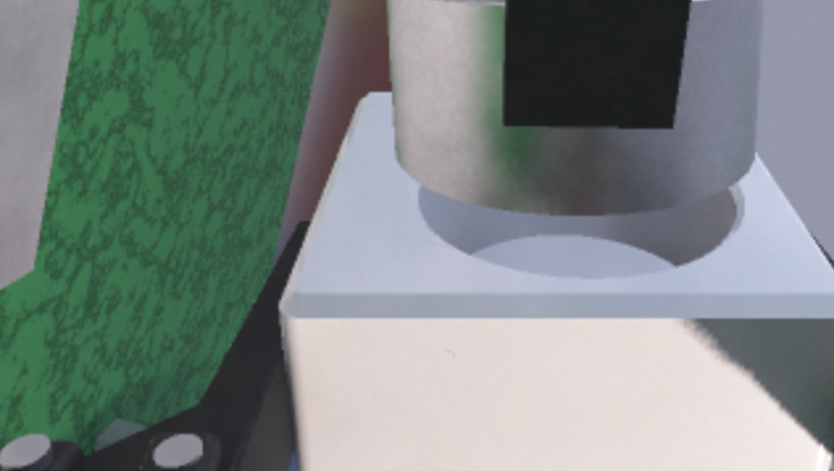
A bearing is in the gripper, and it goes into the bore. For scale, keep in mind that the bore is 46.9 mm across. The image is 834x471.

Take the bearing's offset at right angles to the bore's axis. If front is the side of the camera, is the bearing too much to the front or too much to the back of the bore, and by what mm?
Too much to the front, 10.8 mm.

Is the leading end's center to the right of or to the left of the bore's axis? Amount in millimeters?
left, 0.7 mm

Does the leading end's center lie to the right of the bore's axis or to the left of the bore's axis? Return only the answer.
left

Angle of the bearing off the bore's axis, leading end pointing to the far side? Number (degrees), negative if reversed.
-5.2
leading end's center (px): (571, 142)
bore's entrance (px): (574, 184)
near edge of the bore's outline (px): (572, 272)
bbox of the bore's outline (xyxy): [418, 122, 735, 272]
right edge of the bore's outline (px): (734, 192)
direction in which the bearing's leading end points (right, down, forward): [0.02, 0.96, 0.27]
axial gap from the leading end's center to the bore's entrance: 11.9 mm
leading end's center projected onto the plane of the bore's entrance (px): (568, 220)
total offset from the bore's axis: 10.8 mm
